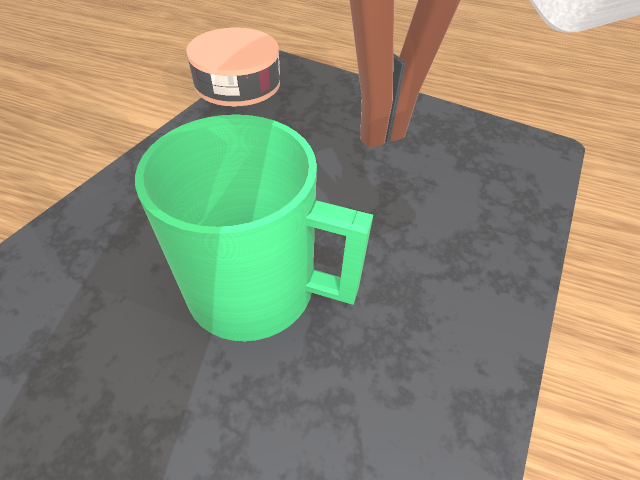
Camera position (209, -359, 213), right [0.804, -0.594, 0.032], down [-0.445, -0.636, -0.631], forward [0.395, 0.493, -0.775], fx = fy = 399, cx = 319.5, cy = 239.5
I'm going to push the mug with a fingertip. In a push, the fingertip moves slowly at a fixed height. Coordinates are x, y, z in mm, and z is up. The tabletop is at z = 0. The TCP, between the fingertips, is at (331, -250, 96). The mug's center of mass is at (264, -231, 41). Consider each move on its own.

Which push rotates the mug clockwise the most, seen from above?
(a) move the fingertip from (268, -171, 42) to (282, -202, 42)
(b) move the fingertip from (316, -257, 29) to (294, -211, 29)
(a)

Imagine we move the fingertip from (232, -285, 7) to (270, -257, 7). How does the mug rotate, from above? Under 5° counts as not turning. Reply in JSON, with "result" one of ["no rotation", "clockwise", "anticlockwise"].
{"result": "anticlockwise"}

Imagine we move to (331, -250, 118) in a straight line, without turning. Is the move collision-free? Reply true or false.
true
